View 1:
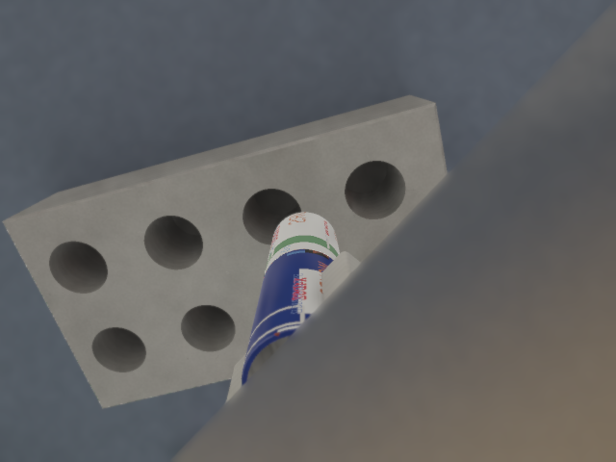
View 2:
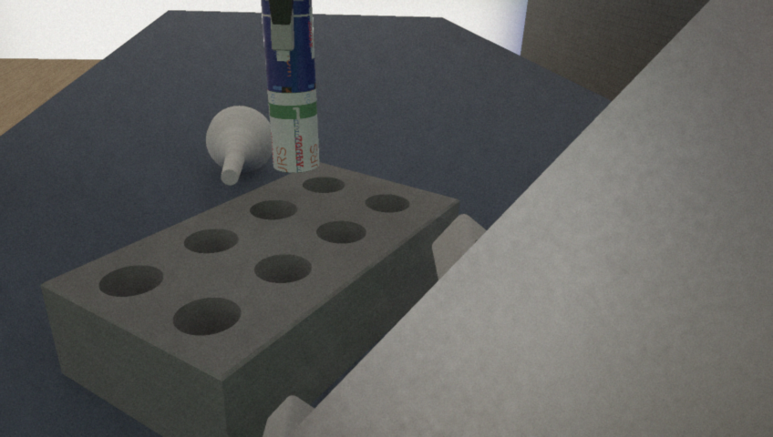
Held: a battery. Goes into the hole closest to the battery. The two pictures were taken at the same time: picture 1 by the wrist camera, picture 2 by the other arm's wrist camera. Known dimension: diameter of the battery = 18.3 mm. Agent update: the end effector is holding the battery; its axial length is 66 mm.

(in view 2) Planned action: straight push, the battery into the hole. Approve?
No. Swing the battery's back end 2° to the right and 2° toward the viewer, pivoting on its tip. Move the battery 10 mm to the left and 4 mm toward the viewer. Then guide it straight in.
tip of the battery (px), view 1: (304, 242)
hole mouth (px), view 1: (272, 217)
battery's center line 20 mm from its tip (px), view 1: (304, 269)
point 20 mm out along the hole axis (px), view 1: (267, 240)
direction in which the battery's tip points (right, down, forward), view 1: [0.00, -0.30, 0.96]
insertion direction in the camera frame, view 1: [-0.01, -0.35, 0.94]
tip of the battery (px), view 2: (296, 166)
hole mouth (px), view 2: (273, 209)
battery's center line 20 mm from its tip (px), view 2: (293, 116)
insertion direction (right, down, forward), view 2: [-0.04, 0.90, 0.43]
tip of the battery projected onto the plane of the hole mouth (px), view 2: (297, 204)
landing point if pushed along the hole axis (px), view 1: (304, 223)

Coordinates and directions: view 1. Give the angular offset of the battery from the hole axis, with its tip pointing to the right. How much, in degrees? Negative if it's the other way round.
1

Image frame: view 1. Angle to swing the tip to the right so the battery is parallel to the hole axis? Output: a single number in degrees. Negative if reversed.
-1
